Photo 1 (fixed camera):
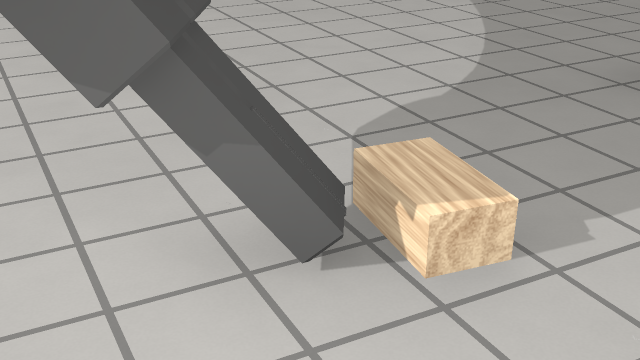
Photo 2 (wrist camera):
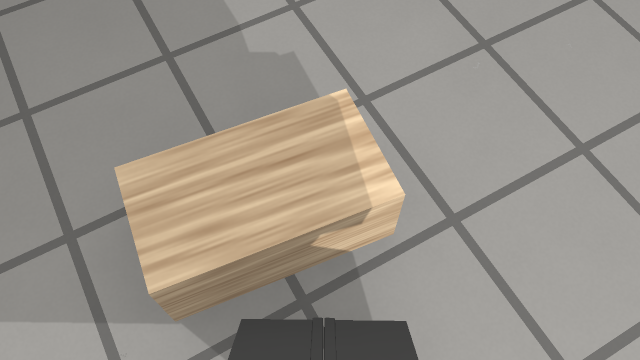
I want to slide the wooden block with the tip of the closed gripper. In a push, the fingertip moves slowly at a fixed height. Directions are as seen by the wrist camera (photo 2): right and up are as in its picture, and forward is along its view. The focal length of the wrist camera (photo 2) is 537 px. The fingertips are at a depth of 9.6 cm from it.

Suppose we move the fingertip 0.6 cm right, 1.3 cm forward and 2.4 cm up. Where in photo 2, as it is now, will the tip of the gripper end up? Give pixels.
(353, 213)

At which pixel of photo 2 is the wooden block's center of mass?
(262, 202)

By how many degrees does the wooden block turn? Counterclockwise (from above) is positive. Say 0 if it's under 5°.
18
